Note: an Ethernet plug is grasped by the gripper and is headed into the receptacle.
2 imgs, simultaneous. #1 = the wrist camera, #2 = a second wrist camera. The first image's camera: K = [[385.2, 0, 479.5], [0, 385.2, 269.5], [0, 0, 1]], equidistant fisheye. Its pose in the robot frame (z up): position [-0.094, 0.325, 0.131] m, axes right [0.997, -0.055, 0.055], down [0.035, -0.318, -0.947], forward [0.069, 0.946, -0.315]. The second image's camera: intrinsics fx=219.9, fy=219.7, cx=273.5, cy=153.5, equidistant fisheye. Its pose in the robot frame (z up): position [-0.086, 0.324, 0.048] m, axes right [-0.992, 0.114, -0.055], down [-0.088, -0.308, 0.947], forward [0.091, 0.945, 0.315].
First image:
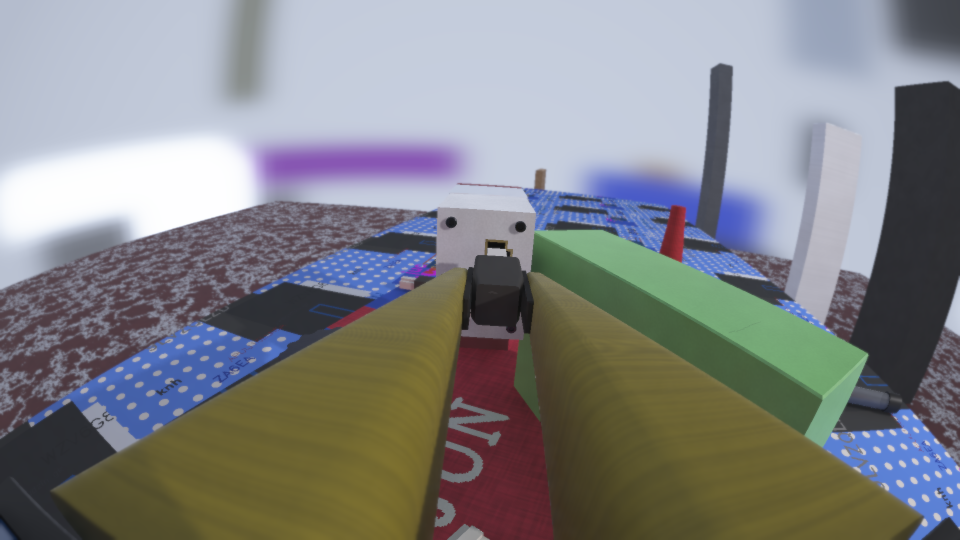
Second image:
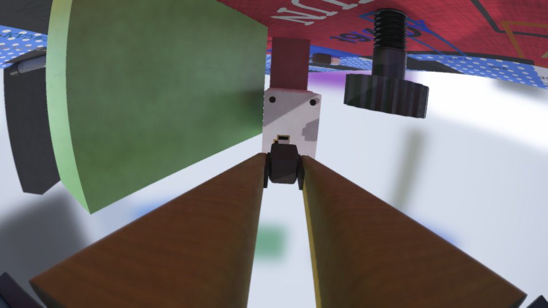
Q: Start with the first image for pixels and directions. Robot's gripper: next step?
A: It's lined up and straight, so guide it straight in.
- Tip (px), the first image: (495, 263)
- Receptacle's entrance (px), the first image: (495, 256)
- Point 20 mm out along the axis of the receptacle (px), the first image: (495, 273)
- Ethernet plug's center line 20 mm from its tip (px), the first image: (496, 282)
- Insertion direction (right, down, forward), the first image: [0.03, -0.31, 0.95]
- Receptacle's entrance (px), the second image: (282, 144)
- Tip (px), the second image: (283, 148)
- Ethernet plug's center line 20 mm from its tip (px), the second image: (283, 159)
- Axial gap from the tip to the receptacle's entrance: 8.7 mm
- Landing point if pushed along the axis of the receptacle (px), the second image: (282, 144)
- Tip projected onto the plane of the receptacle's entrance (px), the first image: (495, 256)
